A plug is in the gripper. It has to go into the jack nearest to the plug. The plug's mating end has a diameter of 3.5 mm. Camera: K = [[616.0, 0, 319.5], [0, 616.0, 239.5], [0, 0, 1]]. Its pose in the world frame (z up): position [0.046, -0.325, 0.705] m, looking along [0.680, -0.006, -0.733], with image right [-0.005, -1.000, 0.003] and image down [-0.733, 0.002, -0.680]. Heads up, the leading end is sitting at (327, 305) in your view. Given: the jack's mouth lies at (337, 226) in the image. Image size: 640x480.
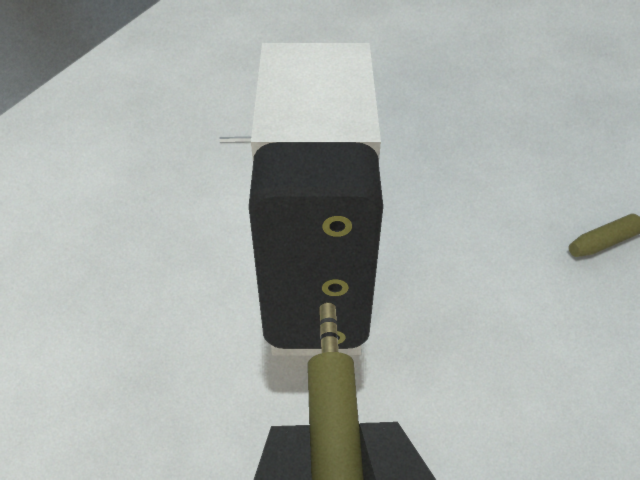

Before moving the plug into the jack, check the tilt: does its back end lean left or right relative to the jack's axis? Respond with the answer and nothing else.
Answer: Right

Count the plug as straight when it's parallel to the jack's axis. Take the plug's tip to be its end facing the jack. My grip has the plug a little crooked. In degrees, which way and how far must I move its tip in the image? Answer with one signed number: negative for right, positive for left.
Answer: -2°

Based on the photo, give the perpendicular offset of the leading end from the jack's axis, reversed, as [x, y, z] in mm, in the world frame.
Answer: [0.0, -2.7, 0.1]

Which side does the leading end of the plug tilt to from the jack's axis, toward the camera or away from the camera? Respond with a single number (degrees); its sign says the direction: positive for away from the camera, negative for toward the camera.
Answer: -3

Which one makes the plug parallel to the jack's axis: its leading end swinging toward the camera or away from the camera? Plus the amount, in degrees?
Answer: Away, 3°

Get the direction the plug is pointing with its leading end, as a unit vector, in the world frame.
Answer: [1.00, 0.03, 0.05]

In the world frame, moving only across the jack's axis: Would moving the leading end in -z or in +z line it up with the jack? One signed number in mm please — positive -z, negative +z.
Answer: -0.1

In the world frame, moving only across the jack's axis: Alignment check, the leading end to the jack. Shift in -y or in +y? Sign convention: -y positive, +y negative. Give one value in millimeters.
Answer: +2.7
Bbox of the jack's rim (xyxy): [329, 220, 345, 231]
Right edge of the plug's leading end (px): (333, 305)
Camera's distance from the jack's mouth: 14.9 cm
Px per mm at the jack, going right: 4.1
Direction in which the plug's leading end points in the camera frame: [-0.04, -0.76, 0.64]

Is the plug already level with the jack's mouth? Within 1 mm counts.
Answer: No
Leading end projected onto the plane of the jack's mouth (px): (326, 226)
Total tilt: 3°
